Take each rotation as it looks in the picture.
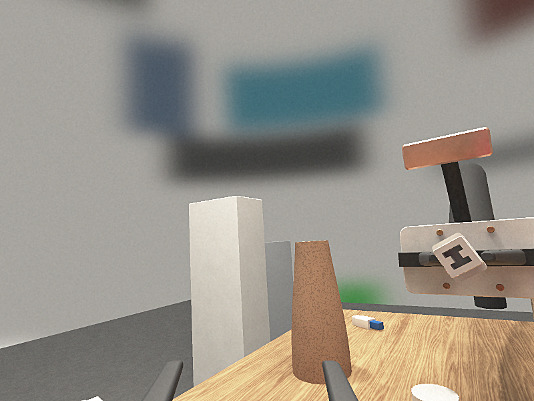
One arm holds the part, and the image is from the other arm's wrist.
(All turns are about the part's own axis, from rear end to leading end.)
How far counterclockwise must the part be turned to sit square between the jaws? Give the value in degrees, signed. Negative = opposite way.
-28
